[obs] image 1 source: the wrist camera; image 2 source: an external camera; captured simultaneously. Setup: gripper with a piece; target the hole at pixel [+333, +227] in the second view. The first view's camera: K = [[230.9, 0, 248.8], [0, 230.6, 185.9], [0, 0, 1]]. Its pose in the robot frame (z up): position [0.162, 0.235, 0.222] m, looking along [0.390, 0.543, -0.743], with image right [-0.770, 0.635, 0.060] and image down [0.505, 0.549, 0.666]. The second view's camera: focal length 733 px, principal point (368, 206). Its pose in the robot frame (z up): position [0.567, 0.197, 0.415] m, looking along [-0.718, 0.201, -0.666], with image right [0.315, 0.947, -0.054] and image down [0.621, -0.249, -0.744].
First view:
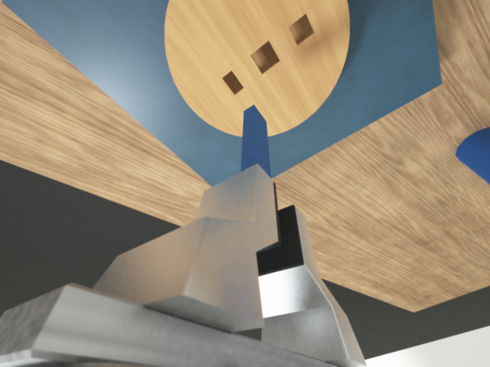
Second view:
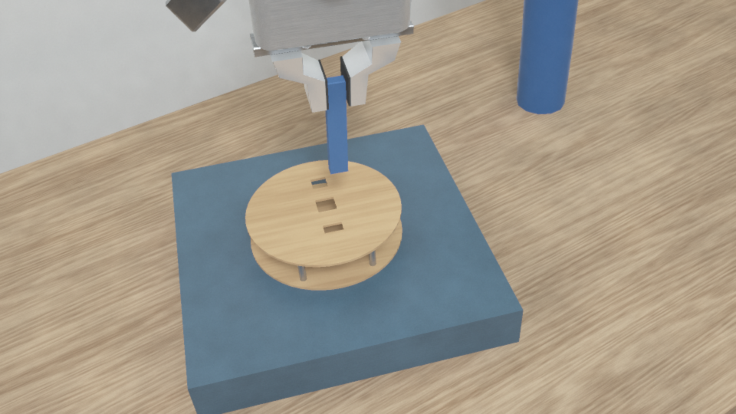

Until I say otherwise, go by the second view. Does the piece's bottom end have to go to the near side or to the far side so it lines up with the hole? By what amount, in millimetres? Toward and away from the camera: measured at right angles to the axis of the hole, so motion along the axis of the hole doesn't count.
Near side, 9 mm
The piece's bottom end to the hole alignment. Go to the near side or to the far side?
Near side
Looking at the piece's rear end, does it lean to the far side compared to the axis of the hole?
No
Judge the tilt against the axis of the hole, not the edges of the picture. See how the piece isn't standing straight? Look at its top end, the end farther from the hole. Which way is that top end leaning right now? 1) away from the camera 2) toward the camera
2
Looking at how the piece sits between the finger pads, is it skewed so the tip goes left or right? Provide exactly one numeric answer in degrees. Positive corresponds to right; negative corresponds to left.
0.0
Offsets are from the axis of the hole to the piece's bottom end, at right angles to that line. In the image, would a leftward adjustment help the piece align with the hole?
Yes
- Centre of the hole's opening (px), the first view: (233, 83)
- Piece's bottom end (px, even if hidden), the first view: (255, 115)
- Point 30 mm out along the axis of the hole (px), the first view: (233, 100)
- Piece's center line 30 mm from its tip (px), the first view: (255, 150)
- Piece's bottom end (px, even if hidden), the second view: (338, 170)
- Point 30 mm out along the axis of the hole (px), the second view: (329, 195)
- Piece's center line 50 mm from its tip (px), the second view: (335, 113)
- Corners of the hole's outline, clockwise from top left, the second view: (322, 225), (341, 221), (343, 229), (324, 233)
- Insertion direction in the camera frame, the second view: [0.05, 0.74, 0.67]
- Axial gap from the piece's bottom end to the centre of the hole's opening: 44 mm
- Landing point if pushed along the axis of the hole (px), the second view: (343, 218)
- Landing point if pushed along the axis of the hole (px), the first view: (250, 87)
